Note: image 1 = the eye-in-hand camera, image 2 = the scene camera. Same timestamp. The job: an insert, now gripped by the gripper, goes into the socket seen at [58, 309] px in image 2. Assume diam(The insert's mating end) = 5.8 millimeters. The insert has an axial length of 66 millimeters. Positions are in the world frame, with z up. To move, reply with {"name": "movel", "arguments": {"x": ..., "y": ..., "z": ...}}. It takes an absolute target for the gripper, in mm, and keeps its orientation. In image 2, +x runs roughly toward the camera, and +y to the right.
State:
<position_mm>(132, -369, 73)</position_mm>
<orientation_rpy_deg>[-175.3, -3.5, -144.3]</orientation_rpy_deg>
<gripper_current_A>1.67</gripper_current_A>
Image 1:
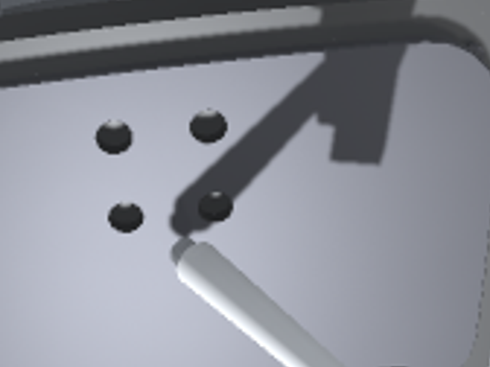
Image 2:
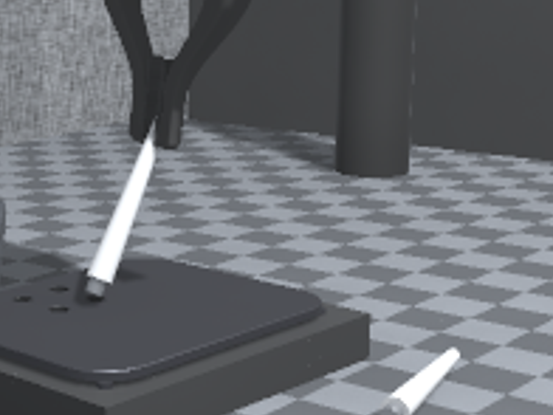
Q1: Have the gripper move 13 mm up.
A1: {"name": "movel", "arguments": {"x": 132, "y": -369, "z": 86}}
